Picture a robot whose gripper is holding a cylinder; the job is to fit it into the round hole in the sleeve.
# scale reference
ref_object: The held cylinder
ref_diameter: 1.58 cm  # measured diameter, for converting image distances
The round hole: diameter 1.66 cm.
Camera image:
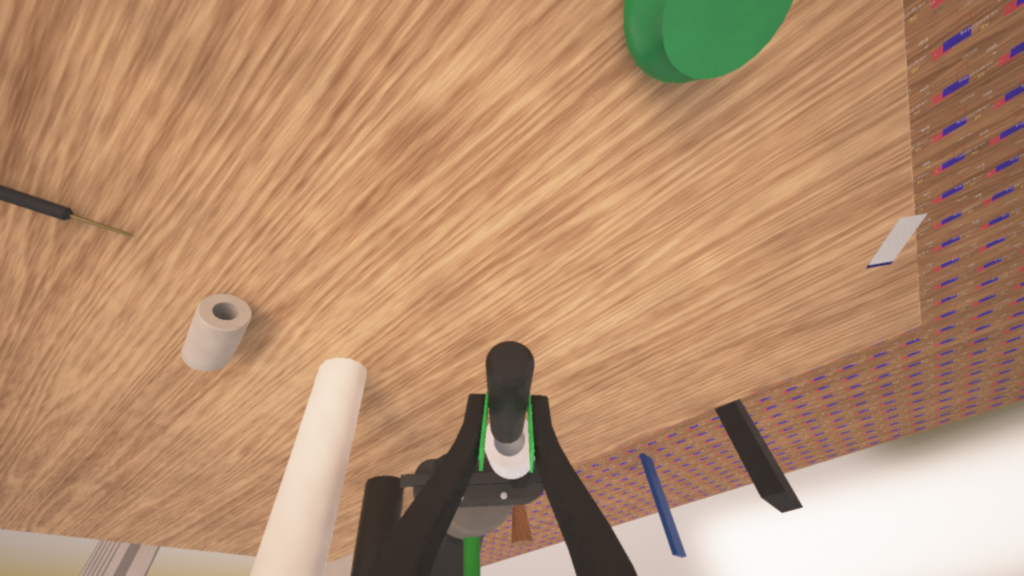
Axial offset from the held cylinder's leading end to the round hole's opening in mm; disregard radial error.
Hard to tell when looking along the axis: about 12 to 34 mm. A side view would help.

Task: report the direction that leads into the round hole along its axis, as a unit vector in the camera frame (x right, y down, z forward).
[0.04, 0.58, 0.81]

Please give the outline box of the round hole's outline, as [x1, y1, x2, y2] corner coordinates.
[493, 423, 525, 456]

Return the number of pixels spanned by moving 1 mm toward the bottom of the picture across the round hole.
2.0

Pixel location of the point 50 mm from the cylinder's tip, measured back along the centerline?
[508, 389]

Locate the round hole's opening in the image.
[509, 439]

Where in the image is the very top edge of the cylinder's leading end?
[506, 414]

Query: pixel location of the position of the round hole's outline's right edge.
[525, 439]

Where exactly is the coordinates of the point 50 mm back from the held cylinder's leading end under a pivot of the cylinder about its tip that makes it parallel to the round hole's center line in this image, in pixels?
[500, 388]

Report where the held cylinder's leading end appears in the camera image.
[506, 427]

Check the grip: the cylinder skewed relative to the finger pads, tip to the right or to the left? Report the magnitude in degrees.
0°

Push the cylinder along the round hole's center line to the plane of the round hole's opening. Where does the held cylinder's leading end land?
[508, 439]

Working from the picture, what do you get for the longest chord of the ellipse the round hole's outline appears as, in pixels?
33 px

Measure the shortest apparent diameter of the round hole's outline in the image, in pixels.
31 px
